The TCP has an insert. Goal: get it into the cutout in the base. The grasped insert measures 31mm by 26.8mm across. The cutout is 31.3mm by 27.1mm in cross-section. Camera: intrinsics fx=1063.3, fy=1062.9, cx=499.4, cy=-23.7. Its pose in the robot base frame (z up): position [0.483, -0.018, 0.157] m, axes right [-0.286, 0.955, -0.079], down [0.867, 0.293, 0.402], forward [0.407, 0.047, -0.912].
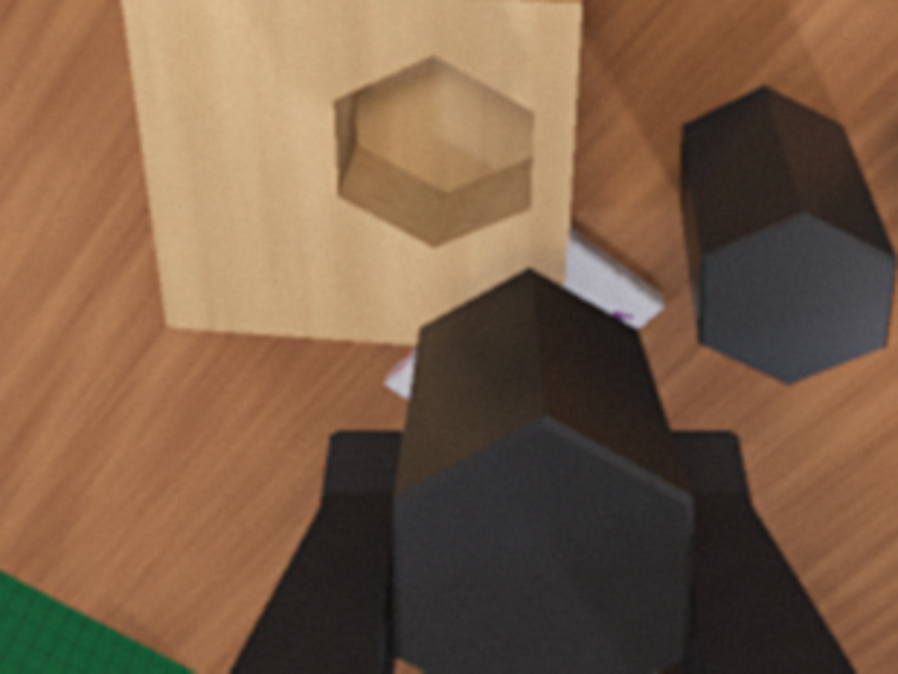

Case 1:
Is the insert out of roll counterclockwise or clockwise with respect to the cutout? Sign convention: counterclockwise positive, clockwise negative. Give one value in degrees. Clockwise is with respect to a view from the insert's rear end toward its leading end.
+1

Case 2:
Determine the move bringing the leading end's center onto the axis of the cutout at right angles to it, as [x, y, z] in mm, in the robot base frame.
[-13.4, -18.9, 0.0]

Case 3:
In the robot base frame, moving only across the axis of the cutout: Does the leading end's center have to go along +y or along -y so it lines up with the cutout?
-y

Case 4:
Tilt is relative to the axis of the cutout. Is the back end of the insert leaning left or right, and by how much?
Right, 3°

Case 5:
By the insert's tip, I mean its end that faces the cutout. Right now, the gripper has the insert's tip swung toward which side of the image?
Left

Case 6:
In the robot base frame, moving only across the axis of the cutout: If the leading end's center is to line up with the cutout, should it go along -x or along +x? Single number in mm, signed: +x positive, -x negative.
-13

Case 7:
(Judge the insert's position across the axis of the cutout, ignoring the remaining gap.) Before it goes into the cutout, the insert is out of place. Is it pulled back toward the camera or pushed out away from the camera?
Pushed out

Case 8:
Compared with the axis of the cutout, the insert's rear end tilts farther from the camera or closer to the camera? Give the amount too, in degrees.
18° closer

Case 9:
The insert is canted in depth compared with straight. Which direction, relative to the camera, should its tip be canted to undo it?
Toward the camera

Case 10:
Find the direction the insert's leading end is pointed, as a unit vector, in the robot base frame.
[0.32, 0.00, -0.95]
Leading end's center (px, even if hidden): (527, 385)
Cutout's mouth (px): (433, 155)
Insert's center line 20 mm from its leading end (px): (534, 478)
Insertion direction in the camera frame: [0.08, -0.40, 0.91]
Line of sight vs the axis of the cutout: 34°
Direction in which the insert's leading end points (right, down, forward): [-0.01, -0.11, 0.99]
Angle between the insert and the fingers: 27°
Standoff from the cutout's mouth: 22 mm
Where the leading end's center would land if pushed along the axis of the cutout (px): (536, 268)
